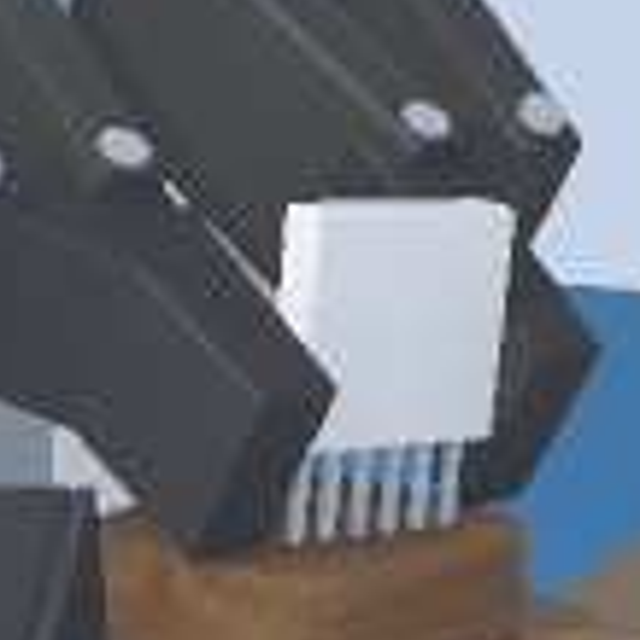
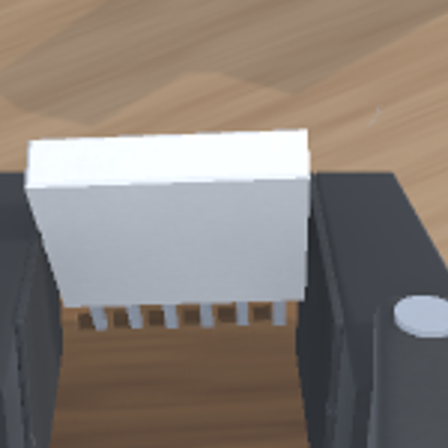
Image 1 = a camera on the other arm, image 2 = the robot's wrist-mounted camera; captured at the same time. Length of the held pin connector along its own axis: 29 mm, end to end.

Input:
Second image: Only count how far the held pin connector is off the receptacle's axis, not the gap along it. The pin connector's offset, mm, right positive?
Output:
1.6 mm

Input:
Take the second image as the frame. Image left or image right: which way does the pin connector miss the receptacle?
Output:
Image right

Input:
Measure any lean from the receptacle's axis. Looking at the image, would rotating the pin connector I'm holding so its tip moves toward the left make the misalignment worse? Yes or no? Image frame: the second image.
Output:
No

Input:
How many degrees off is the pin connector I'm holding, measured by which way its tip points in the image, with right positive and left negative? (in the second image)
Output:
4°

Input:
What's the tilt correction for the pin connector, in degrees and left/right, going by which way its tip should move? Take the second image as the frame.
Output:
4° left

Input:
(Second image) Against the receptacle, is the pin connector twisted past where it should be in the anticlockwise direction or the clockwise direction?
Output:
clockwise

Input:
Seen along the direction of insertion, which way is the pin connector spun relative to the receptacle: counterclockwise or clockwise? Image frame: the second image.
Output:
It's spun clockwise.

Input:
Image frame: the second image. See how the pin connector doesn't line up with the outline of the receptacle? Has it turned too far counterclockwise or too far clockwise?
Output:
clockwise

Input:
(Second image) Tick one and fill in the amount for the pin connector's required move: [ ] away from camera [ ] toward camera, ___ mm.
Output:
Away from camera, 1.0 mm

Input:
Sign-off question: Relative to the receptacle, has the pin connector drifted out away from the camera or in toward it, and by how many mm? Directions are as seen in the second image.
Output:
In toward the camera, 1.0 mm

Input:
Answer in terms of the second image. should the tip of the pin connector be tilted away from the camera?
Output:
yes

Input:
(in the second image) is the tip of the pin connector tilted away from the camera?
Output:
no
